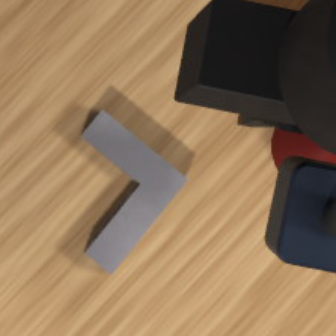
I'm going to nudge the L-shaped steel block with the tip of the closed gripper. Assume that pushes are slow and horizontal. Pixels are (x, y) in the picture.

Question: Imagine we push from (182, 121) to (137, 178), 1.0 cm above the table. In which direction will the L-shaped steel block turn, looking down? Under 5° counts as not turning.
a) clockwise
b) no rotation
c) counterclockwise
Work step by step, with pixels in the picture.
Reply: In the picture, it goes mostly down.
The center of mass is at (129, 189).
The push's line passes through the center of mass.
Pushing down, through the center of mass, slides it with almost no turn.
Answer: b
